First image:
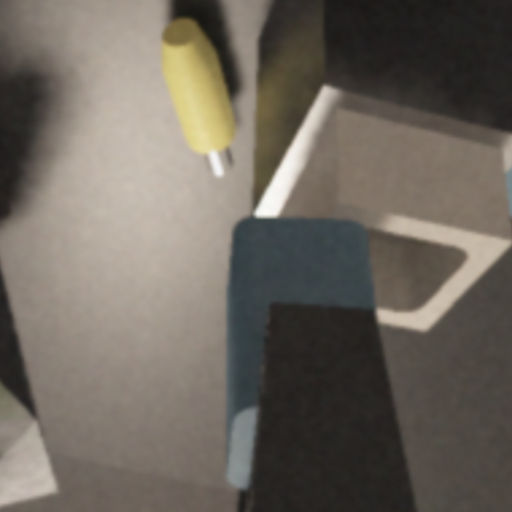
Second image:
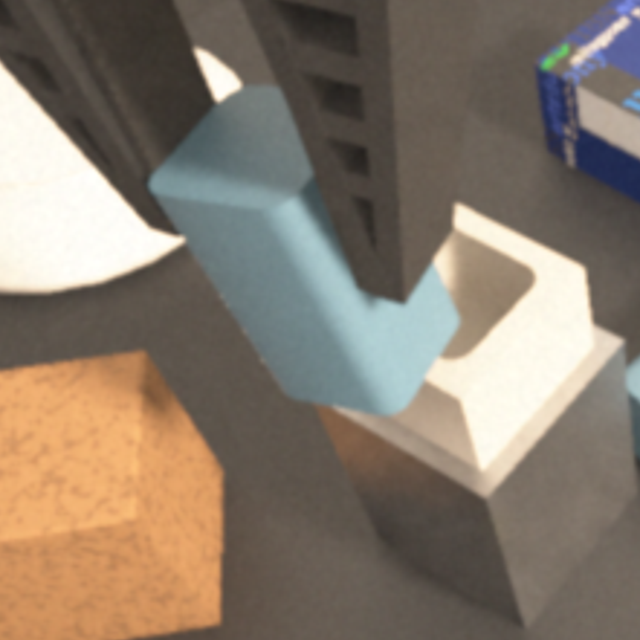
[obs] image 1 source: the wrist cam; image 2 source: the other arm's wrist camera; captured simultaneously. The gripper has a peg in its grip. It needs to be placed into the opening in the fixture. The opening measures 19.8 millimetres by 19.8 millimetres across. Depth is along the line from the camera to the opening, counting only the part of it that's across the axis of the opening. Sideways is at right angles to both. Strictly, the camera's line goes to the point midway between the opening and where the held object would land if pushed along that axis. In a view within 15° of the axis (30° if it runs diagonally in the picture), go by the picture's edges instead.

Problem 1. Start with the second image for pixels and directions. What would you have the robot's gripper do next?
Tilt the peg's tail end 6° right and 8° to the near side, pivoting on its leading end. Turn it 13° clockwise, as seen from its tail end. Shift the peg 0.0121 m right and 0.0089 m to the far side. Then push it straight in.
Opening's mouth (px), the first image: (386, 273)
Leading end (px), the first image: (294, 265)
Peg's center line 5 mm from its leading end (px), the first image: (295, 290)
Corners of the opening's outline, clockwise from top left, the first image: (352, 223), (477, 250), (415, 316), (303, 294)
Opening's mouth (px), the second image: (446, 290)
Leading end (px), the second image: (371, 352)
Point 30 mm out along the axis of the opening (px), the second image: (398, 115)
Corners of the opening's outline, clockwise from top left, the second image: (345, 306), (437, 217), (546, 274), (457, 368)
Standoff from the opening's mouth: 0.0021 m
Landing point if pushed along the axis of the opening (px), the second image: (375, 362)
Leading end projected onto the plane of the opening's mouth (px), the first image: (294, 254)

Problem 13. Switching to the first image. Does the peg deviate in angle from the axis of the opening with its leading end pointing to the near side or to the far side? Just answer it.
Far side

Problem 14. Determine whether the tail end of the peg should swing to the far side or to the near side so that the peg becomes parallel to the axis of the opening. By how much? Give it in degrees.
Far side, 10°
